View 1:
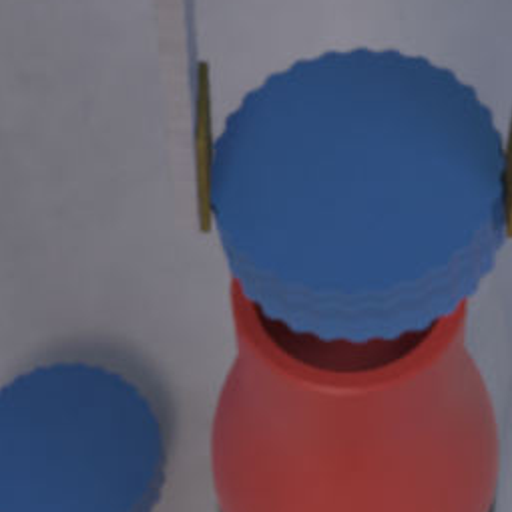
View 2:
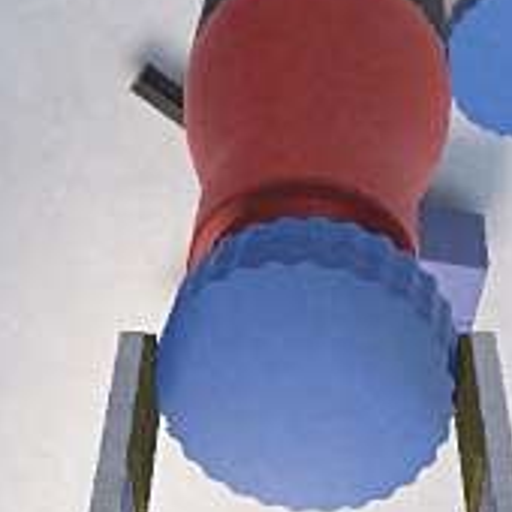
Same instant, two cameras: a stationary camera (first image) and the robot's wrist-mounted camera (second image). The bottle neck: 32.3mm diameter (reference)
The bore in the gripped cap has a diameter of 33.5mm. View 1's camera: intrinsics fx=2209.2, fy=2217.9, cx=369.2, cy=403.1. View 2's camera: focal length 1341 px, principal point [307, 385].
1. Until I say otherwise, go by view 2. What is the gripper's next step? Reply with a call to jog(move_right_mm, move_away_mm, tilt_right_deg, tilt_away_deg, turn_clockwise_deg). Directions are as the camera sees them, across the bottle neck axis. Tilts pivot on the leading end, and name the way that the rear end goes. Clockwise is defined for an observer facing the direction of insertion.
jog(-2.2, 1.2, 5, 3, 0)
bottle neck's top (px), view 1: [348, 285]
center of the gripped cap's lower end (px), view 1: [363, 217]
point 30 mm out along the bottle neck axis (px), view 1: [344, 167]
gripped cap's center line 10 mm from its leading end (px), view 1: [356, 172]
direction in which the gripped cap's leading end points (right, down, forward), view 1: [0.09, 0.49, 0.87]
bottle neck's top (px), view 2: [302, 280]
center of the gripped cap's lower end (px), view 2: [313, 345]
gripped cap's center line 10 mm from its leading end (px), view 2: [303, 389]
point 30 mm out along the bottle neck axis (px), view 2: [290, 420]
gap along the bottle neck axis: 16 mm
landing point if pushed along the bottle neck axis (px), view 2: [318, 274]
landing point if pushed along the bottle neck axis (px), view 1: [365, 278]
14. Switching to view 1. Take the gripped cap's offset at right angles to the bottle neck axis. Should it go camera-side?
Yes.
